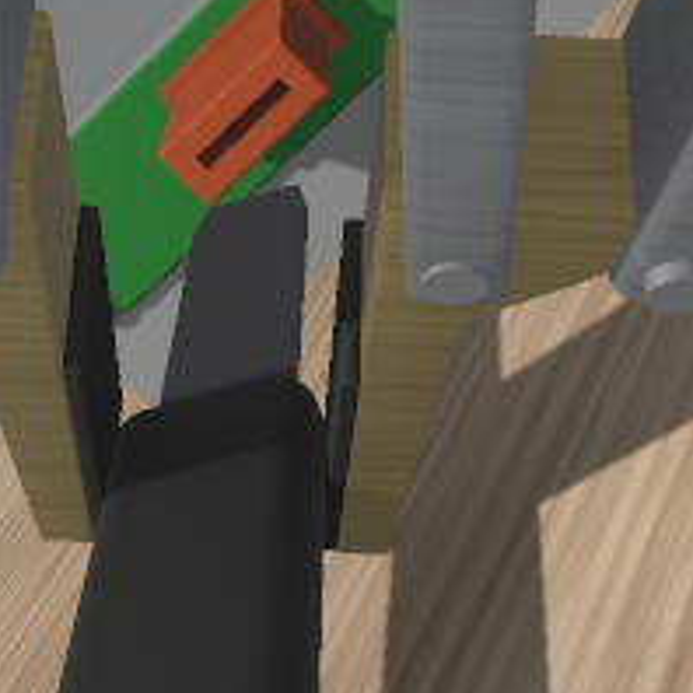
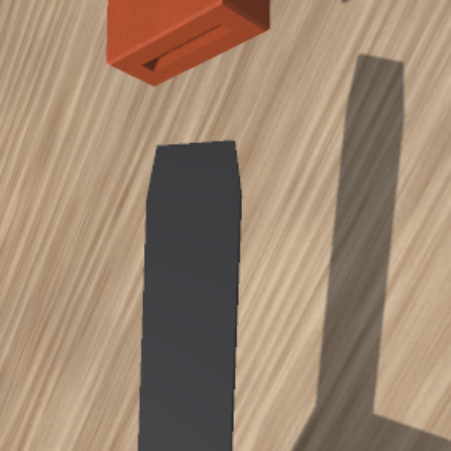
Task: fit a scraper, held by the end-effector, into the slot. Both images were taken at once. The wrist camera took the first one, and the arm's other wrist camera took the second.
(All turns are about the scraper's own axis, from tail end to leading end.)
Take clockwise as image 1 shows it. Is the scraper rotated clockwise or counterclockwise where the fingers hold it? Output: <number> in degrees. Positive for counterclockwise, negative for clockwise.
19
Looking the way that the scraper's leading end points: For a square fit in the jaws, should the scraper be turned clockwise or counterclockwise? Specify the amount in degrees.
Clockwise, 19°
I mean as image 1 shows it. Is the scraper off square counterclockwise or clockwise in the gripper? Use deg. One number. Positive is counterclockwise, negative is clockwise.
19
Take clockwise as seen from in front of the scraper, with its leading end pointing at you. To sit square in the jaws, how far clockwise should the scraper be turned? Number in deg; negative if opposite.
-19
